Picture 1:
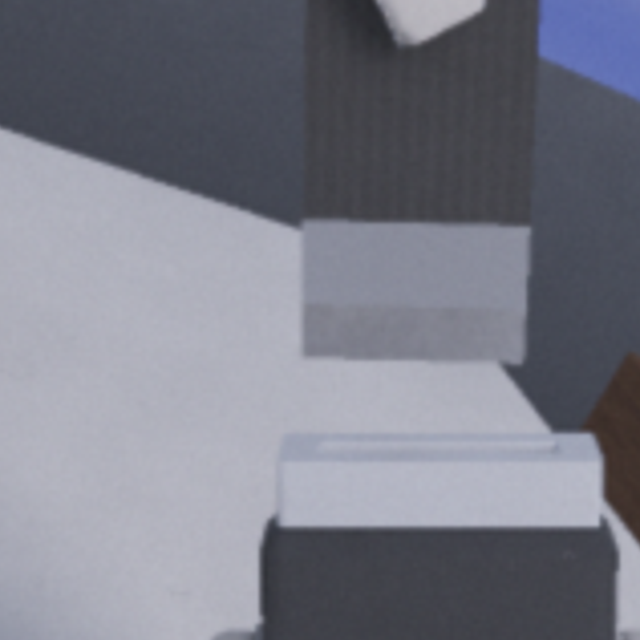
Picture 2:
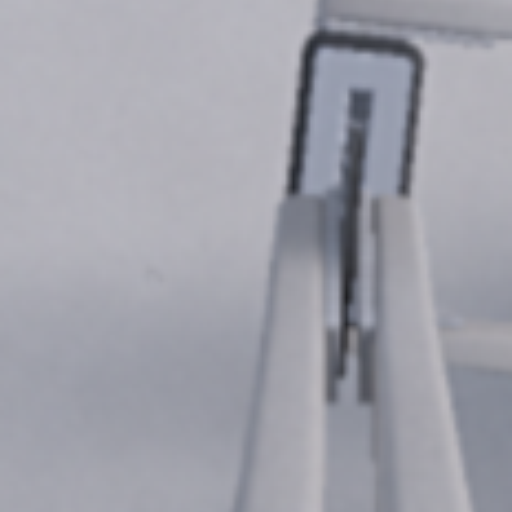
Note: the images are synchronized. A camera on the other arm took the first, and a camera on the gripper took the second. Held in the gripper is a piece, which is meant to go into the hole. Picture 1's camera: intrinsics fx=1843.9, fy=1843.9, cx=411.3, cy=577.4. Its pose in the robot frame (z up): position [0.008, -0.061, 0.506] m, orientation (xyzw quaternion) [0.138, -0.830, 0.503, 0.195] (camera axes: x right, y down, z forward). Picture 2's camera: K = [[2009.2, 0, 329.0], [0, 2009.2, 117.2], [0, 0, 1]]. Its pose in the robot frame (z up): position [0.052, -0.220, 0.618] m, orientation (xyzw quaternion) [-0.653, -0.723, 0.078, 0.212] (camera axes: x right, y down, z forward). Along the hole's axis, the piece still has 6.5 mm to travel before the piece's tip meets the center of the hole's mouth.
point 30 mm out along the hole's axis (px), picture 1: (440, 27)
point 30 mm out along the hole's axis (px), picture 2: (354, 226)
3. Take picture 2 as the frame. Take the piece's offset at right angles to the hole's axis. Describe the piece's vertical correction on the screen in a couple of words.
Move it up
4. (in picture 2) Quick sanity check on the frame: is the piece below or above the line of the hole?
Below
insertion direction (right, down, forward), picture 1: [0.00, 0.95, 0.31]
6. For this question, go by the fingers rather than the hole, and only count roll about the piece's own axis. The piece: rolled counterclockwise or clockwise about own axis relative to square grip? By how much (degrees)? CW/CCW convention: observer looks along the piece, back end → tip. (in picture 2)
clockwise, 5 deg
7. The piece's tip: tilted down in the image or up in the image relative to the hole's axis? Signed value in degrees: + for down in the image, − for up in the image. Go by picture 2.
2
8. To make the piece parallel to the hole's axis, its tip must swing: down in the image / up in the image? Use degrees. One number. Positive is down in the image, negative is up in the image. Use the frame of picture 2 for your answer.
-2
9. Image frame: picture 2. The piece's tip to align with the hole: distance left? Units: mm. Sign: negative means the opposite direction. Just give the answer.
-0.5
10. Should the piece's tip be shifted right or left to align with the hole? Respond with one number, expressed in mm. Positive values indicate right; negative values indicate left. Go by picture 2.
0.5
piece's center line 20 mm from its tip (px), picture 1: (420, 78)
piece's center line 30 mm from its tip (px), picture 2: (350, 252)
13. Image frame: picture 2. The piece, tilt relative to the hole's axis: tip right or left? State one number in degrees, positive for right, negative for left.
0
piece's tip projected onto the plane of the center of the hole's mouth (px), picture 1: (412, 445)
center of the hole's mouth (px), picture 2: (349, 187)
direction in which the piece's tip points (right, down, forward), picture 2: [0.00, -0.03, 1.00]
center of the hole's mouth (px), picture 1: (438, 446)
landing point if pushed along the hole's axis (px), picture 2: (344, 209)
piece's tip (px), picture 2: (345, 217)
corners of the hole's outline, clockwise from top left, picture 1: (323, 443), (553, 443), (555, 450), (321, 450)
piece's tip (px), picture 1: (412, 359)
